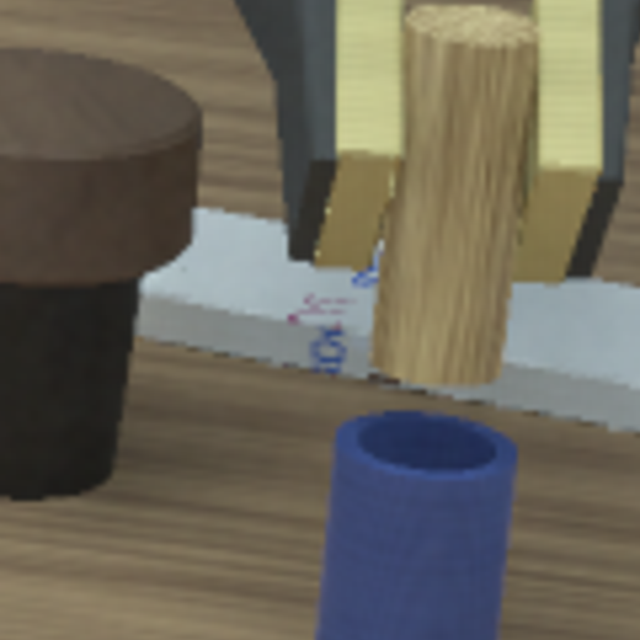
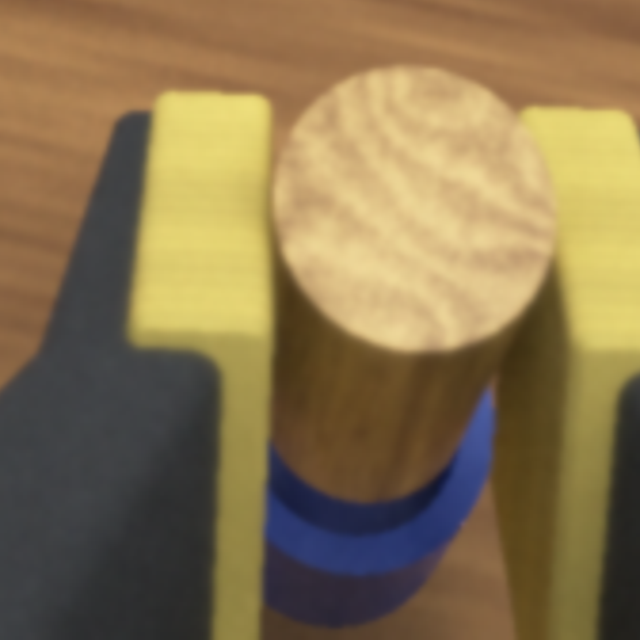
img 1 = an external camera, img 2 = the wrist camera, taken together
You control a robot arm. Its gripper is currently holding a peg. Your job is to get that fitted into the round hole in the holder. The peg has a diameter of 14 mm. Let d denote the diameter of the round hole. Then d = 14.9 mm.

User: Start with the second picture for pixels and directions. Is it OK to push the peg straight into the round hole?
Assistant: Yes. It's lined up and straight, so push it straight in.
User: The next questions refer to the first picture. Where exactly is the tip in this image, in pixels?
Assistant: [435, 363]
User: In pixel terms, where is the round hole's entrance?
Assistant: [426, 445]
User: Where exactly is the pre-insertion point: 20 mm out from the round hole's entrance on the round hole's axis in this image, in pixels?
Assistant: [445, 267]
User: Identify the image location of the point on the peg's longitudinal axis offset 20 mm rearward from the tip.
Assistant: [455, 184]
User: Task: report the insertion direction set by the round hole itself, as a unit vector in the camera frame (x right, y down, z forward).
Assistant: [-0.07, 0.94, 0.33]
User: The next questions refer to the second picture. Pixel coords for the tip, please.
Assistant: [363, 384]
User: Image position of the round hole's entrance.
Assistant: [353, 417]
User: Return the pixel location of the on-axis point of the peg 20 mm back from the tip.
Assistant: [387, 299]
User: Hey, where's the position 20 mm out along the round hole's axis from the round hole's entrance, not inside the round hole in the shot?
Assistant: [376, 342]
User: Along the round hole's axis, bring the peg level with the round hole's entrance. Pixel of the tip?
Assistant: [353, 417]
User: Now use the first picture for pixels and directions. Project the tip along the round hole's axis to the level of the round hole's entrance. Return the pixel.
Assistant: [426, 445]
